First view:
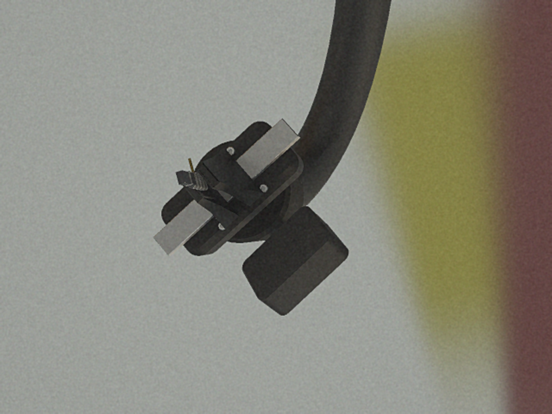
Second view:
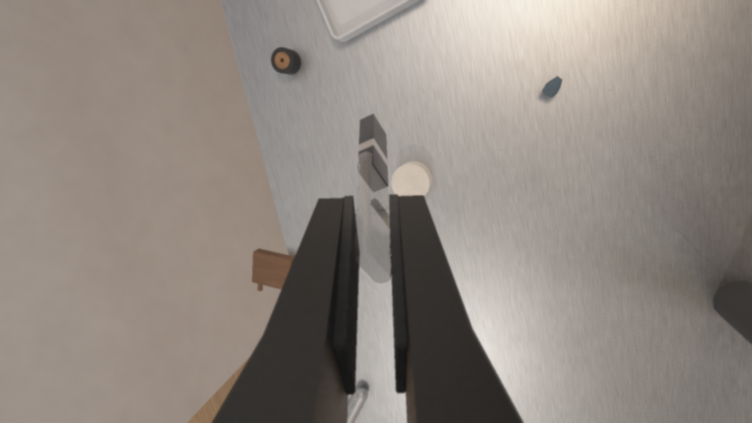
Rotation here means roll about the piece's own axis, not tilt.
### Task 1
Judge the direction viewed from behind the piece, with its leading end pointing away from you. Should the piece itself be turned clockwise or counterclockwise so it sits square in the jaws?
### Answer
clockwise
